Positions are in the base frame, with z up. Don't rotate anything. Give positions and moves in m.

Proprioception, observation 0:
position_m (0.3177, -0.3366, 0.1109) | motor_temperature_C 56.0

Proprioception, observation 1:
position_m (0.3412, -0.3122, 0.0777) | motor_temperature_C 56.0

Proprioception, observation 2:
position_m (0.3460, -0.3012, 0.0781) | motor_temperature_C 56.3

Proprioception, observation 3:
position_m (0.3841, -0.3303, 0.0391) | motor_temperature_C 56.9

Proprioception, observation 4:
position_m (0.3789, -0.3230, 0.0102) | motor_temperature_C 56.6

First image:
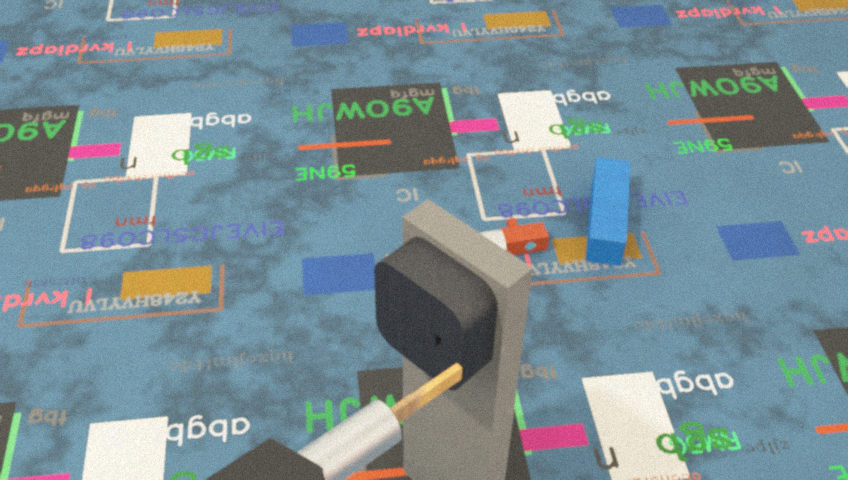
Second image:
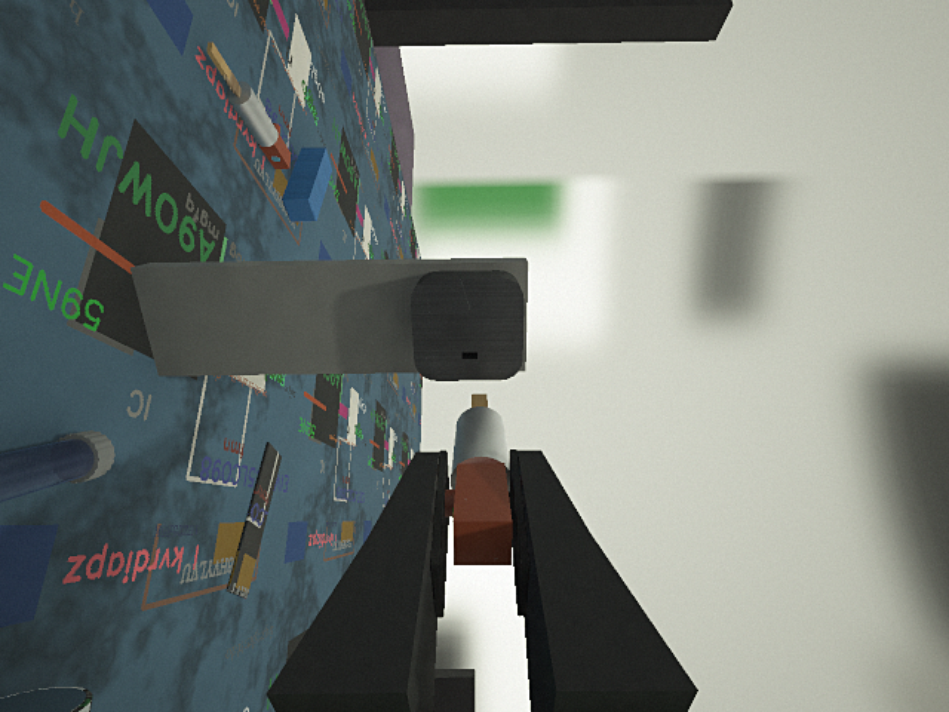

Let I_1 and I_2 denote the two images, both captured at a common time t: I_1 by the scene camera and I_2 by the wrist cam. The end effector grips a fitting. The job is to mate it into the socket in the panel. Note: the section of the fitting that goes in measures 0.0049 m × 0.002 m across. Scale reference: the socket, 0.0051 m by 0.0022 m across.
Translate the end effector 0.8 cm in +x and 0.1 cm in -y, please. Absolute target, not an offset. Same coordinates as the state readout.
(0.3869, -0.3240, 0.0102)
